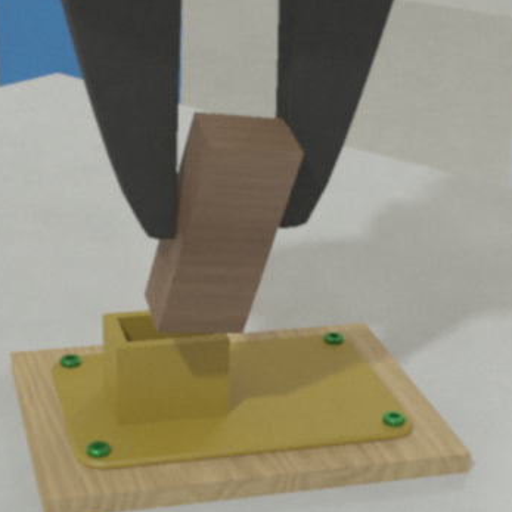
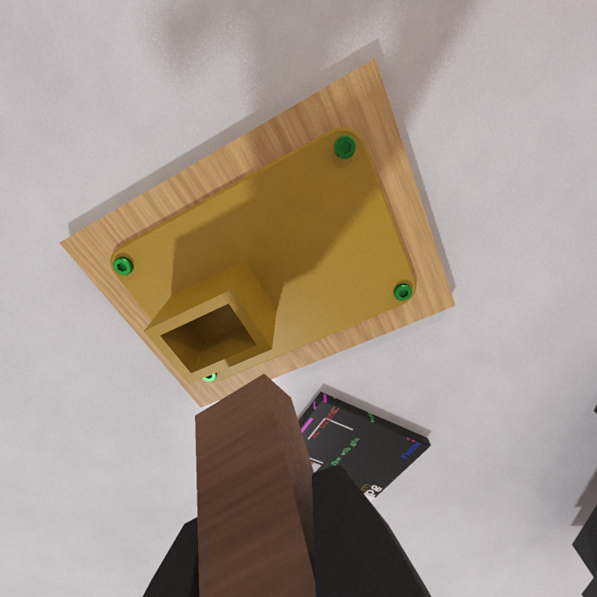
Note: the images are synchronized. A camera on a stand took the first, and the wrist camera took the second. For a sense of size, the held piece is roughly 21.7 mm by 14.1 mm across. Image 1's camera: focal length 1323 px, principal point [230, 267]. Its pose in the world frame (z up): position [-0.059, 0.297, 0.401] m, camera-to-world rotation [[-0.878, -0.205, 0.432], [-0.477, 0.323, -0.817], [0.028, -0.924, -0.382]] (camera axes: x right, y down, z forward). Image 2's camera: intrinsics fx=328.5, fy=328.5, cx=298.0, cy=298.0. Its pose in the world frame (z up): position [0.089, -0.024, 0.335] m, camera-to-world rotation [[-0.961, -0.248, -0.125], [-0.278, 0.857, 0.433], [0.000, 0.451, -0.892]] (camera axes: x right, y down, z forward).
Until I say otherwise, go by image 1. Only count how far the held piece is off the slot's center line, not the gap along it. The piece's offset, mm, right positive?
6.9 mm

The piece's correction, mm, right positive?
-6.9 mm

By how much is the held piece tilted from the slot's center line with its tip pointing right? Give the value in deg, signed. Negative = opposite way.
-13

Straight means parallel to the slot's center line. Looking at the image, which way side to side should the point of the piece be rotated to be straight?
Right

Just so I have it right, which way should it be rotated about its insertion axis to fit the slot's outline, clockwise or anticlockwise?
Clockwise

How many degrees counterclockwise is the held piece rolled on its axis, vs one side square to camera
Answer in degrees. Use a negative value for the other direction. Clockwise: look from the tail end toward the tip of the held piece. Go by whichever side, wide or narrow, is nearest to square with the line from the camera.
25

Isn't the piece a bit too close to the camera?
Yes

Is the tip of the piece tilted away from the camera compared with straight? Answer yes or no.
yes

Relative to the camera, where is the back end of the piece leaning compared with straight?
Toward the camera
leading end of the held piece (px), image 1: [193, 314]
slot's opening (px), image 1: [165, 326]
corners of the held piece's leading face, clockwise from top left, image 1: [143, 294], [227, 297], [242, 334], [157, 332]
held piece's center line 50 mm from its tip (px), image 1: [246, 139]
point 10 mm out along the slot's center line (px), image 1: [165, 290]
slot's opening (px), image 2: [208, 340]
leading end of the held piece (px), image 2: [244, 405]
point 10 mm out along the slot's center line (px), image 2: [199, 362]
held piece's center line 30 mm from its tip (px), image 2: [265, 530]
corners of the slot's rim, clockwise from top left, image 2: [159, 335], [228, 303], [256, 345], [191, 373]
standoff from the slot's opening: 10.7 mm
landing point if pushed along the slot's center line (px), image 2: [249, 379]
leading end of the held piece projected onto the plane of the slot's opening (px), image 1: [192, 354]
